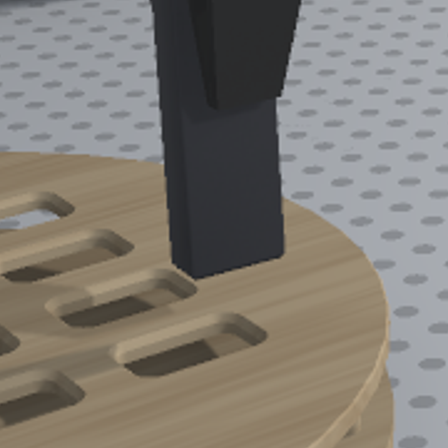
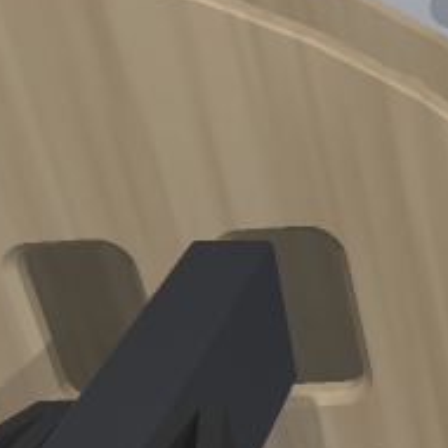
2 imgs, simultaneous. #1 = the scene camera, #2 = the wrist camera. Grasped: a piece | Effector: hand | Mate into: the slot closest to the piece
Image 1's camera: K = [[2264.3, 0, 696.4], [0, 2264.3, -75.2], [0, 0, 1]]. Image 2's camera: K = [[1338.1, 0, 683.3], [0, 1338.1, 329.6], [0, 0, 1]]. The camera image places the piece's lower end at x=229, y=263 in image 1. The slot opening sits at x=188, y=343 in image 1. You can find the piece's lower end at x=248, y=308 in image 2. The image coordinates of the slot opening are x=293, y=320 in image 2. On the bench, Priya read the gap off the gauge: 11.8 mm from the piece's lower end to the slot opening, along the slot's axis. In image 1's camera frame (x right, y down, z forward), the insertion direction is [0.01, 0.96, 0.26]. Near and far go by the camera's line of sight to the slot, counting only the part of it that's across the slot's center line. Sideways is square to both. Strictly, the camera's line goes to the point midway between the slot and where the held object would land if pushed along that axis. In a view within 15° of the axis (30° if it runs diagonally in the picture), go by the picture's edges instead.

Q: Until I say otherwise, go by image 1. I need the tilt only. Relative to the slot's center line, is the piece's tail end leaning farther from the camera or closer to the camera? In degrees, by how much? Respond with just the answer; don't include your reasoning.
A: 1 deg farther
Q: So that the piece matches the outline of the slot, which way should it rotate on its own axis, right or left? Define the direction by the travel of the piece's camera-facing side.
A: right
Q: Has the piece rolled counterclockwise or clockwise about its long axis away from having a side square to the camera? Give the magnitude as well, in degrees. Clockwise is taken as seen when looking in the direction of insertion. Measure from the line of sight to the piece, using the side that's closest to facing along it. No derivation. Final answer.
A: 24 deg counterclockwise
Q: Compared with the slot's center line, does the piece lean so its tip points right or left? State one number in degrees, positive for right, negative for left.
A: 0
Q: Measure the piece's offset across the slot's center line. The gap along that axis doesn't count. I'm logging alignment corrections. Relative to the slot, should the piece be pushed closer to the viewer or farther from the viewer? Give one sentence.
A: It should be pushed closer to the viewer.
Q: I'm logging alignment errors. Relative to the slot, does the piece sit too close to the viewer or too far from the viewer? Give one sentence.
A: It sits too far from the viewer.
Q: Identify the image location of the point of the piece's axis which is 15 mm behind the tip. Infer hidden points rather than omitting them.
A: x=223, y=177
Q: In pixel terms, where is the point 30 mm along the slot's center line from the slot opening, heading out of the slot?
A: x=176, y=172
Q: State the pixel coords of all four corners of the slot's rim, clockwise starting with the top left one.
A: x=109, y=349, x=227, y=312, x=266, y=338, x=147, y=377
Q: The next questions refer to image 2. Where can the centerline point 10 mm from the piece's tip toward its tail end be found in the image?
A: x=218, y=357
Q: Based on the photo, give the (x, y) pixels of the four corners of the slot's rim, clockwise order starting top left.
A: x=215, y=241, x=331, y=234, x=366, y=394, x=258, y=400
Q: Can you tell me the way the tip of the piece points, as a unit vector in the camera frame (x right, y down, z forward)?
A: [0.01, -0.50, 0.87]
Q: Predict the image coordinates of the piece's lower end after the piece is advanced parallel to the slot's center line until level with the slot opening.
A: x=276, y=257
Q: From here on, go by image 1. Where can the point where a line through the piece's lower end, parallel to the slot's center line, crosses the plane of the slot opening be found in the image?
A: x=233, y=329
